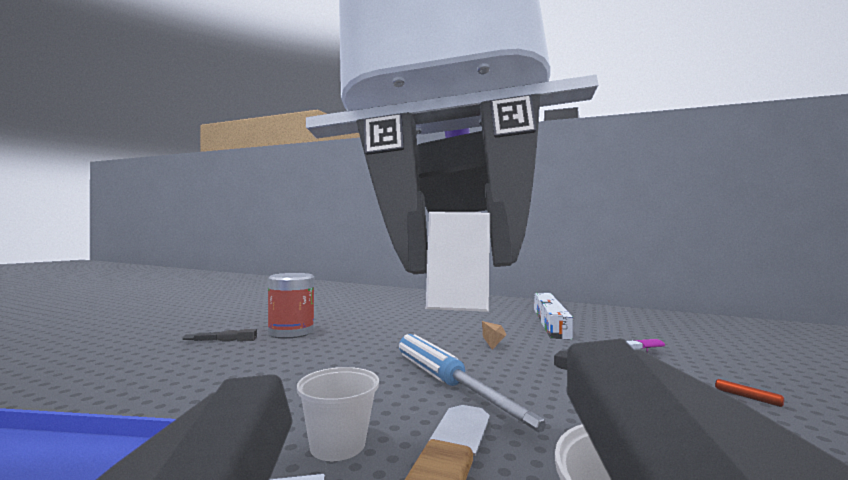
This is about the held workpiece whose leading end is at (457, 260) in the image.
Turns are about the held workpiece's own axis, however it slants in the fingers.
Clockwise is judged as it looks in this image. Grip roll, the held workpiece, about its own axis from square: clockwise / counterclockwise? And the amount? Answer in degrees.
7° clockwise

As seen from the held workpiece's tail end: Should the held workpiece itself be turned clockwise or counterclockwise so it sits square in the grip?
Clockwise

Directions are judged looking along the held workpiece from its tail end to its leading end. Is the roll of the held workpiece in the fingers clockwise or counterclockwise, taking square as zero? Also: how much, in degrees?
7° counterclockwise
